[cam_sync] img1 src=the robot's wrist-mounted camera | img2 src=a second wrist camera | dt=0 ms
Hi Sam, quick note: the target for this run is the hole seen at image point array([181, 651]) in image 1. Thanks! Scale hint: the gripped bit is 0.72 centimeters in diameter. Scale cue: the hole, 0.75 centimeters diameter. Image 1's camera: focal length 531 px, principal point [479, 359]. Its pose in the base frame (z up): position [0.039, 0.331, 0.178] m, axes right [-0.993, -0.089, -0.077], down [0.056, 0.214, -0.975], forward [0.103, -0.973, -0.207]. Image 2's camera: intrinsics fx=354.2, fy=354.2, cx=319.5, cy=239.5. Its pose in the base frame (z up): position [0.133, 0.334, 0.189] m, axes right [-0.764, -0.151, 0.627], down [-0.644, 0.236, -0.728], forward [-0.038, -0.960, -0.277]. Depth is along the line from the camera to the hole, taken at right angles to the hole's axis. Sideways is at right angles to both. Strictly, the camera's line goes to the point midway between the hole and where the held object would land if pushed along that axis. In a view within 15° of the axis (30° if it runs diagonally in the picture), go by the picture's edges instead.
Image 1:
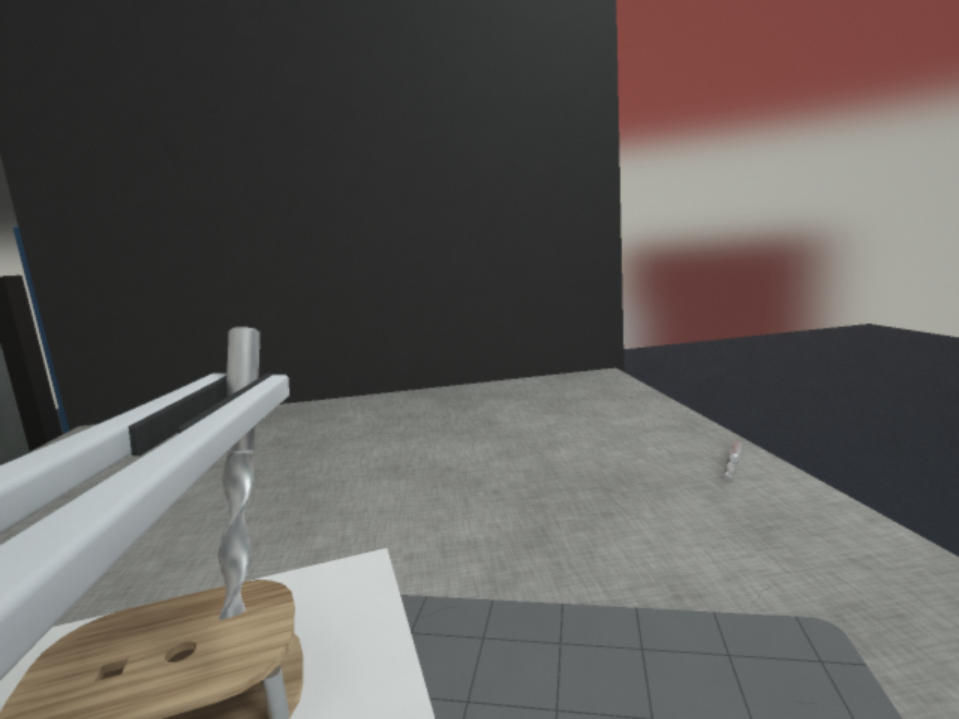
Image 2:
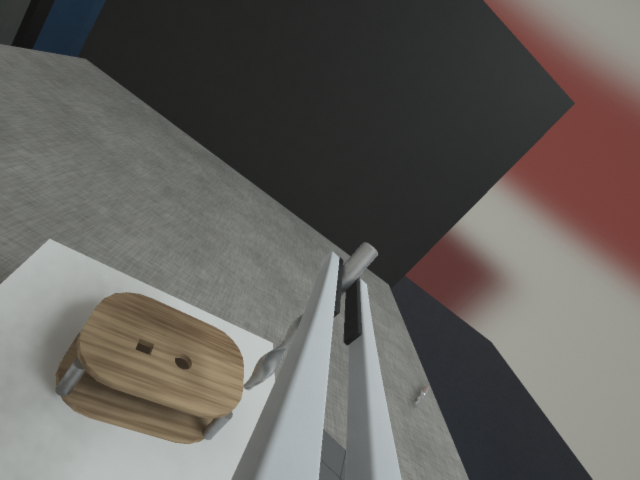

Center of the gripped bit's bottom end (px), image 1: [232, 614]
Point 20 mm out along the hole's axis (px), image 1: [166, 585]
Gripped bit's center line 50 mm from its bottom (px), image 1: [241, 402]
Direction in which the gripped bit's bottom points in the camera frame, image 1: [0.01, 0.99, -0.12]
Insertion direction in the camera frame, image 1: [0.08, 0.98, 0.21]
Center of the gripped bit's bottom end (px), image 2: [248, 386]
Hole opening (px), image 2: [183, 361]
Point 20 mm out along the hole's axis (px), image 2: [210, 329]
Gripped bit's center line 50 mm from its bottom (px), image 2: [339, 283]
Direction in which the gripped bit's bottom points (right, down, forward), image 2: [-0.67, 0.74, -0.06]
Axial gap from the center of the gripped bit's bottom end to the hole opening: 19.7 mm
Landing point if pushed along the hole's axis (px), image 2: [218, 418]
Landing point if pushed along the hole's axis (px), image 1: [246, 684]

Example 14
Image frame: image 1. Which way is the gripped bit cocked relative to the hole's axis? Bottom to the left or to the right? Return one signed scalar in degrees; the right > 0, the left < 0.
-13.3

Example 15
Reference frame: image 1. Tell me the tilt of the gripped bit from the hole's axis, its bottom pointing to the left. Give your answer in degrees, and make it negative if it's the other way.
13.3

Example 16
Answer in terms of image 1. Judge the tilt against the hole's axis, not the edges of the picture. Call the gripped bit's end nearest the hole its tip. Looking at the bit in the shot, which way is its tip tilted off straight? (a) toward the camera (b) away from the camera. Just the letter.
a

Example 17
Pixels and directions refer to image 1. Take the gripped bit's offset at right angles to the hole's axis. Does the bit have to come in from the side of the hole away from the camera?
No

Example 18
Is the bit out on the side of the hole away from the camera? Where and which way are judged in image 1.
No

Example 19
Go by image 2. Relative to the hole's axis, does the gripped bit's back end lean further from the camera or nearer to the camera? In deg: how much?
Further, 19.3 degrees
